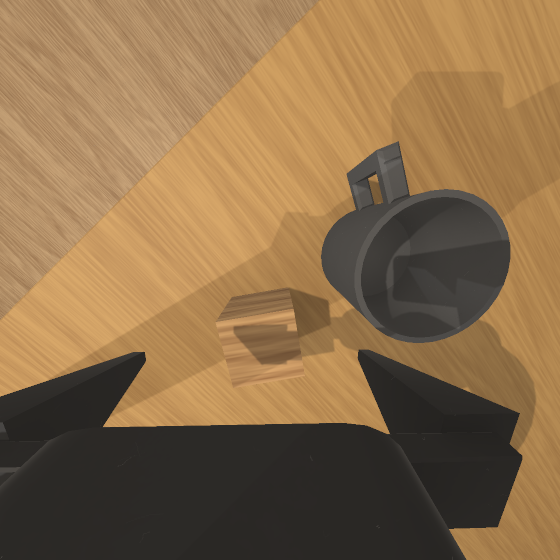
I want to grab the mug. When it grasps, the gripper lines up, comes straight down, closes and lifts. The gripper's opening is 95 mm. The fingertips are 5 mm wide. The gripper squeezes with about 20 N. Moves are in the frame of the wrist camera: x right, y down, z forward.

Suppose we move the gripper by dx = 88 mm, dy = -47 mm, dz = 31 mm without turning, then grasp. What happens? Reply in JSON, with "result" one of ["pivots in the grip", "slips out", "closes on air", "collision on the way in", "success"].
{"result": "success"}

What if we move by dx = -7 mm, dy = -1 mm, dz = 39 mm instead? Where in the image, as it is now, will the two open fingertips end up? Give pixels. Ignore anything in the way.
(174, 331) and (324, 330)

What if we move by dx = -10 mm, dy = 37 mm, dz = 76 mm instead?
(194, 366) and (310, 364)

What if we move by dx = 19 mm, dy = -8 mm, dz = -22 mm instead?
(158, 356) and (436, 353)

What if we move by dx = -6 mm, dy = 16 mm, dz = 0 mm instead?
(132, 391) and (345, 388)

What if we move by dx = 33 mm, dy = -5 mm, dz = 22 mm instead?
(232, 332) and (402, 331)

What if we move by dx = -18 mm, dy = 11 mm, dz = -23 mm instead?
(45, 416) and (331, 411)
